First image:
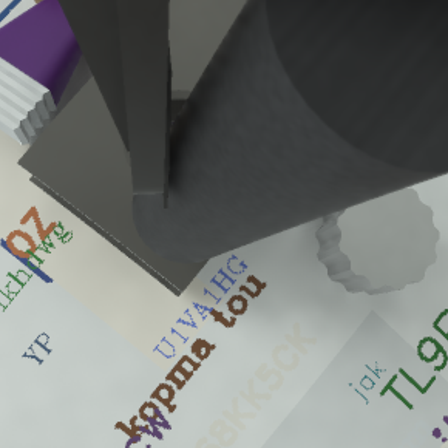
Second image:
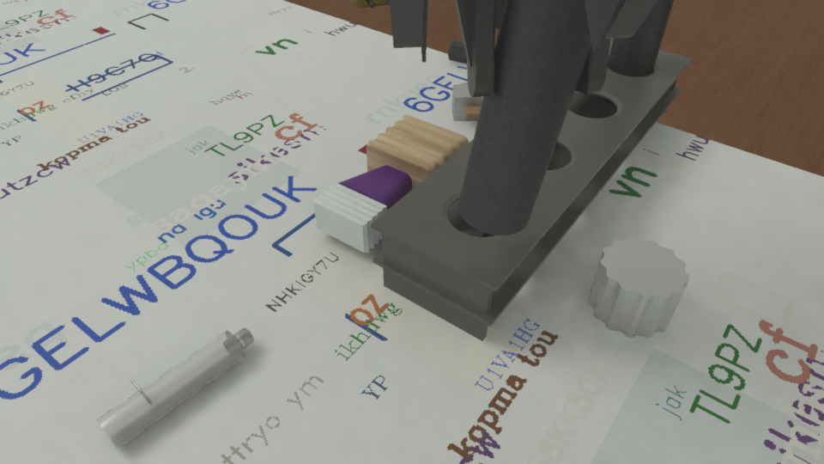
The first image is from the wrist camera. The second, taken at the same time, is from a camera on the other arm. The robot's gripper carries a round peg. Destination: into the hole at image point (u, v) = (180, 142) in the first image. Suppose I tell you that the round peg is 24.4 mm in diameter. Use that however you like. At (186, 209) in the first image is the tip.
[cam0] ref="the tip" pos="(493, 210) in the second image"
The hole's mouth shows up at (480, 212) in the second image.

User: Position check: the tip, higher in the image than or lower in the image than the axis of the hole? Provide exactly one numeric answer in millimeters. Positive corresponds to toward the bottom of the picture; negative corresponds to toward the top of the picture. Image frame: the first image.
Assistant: 22
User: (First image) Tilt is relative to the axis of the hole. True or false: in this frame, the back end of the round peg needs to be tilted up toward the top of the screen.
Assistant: True
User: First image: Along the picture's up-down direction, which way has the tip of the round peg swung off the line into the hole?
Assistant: Upward
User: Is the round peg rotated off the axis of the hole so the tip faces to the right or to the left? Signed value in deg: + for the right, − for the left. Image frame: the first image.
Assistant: -7
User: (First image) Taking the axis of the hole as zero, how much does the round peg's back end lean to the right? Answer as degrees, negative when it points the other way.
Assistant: 7
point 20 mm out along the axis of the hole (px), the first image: (185, 116)
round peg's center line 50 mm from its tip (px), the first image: (248, 157)
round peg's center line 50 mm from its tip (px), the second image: (532, 77)
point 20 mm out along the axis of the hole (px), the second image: (484, 170)
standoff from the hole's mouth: 20 mm
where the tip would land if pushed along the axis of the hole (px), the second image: (488, 252)
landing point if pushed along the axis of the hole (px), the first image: (180, 224)
